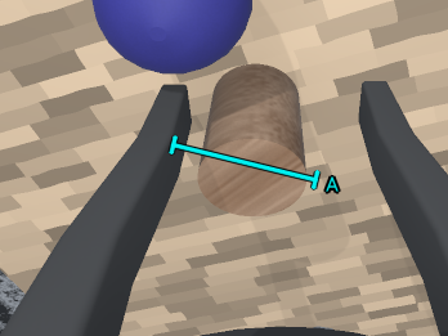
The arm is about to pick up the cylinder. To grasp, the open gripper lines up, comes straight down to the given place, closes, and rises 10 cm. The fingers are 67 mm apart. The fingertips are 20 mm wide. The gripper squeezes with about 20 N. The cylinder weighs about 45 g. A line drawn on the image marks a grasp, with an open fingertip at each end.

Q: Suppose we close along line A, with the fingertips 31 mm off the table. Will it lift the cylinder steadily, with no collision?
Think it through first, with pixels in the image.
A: Open fingertips: [173, 144] and [315, 179]
Way in: clear.
The fingers overlap it by 20 mm from their tips.
Width at the pads: 42 mm
Once gripped, the pads press on it about 10° from head-on.
Weight: about 45 g
Center of mass: [254, 135], 13 mm horizontally from the middle of where it's gripped
The pads can hold that.
Answer: Yes.
